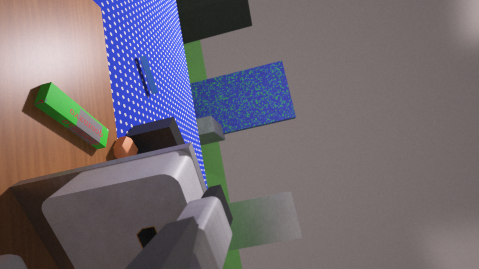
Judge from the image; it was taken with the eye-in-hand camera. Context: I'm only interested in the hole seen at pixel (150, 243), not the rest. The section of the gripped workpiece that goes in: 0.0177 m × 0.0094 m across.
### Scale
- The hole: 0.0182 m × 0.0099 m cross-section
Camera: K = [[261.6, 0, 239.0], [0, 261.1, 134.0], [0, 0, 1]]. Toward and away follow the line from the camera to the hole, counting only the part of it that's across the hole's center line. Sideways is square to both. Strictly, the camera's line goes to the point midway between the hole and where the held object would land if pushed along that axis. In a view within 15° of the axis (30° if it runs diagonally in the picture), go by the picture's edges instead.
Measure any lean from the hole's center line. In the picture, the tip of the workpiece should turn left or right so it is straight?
left
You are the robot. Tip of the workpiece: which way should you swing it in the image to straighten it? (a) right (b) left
b
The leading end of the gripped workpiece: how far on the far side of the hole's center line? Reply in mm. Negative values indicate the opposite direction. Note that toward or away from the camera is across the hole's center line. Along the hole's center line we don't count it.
-36
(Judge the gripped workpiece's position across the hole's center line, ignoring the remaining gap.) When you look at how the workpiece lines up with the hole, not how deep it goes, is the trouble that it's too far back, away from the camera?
No
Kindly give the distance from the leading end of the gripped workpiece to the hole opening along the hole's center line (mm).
2 mm
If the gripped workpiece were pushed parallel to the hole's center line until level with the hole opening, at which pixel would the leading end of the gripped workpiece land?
(218, 200)
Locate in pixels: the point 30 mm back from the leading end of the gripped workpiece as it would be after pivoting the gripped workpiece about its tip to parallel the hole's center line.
(208, 253)
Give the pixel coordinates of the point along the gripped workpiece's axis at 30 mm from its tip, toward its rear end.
(196, 248)
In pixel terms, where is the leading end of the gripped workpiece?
(217, 203)
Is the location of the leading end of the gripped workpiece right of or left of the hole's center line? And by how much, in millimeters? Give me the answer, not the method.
right, 23 mm
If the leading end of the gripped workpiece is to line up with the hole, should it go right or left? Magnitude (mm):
left, 23 mm
